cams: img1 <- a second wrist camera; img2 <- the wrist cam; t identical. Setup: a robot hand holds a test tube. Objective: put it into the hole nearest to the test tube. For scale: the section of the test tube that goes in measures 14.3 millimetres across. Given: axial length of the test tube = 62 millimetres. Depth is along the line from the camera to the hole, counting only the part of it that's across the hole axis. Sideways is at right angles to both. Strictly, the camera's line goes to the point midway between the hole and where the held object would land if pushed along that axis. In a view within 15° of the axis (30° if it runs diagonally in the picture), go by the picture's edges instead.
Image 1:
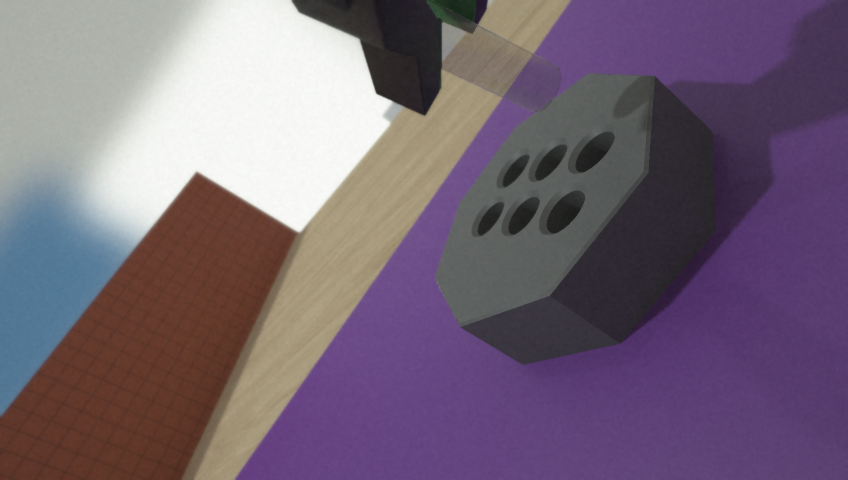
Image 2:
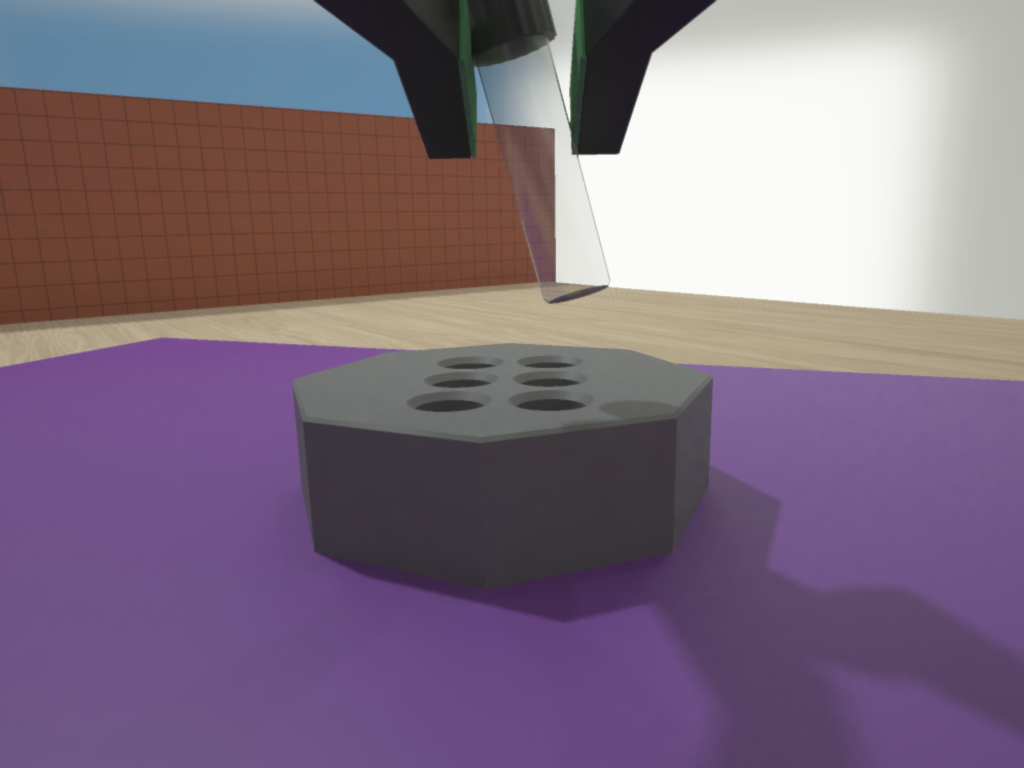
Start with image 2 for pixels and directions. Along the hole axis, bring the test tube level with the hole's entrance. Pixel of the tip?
[578, 399]

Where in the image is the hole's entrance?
[551, 399]

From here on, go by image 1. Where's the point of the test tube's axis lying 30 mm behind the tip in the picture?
[459, 46]

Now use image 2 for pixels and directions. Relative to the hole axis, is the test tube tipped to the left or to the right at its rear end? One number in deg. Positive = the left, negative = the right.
15

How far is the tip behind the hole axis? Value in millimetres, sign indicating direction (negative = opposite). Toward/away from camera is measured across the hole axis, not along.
1

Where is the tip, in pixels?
[578, 294]

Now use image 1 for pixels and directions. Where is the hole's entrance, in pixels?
[590, 148]

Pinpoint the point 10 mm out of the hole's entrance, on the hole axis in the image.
[568, 129]

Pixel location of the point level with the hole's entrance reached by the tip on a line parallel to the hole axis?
[597, 133]

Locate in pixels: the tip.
[546, 89]

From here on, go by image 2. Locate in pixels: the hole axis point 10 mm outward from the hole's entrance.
[550, 353]

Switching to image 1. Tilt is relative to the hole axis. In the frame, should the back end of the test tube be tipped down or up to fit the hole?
up

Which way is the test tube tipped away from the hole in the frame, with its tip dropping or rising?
rising
